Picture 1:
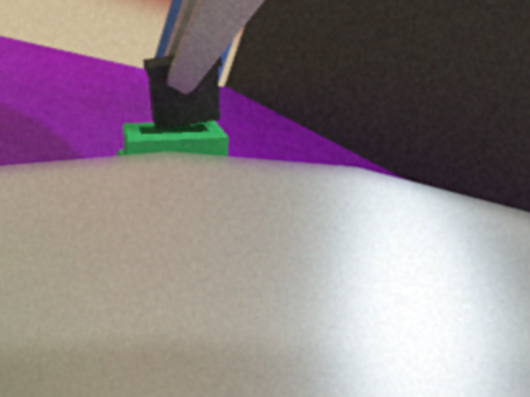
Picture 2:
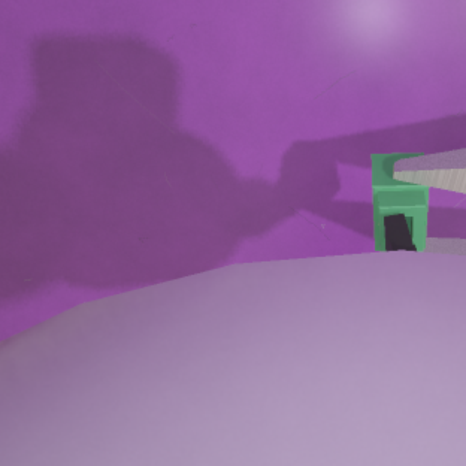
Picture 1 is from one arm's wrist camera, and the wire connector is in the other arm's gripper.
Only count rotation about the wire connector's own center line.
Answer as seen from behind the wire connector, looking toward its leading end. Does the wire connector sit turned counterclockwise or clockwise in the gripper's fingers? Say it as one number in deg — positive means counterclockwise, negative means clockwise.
0

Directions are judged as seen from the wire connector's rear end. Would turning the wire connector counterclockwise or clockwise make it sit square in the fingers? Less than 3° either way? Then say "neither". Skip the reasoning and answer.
neither
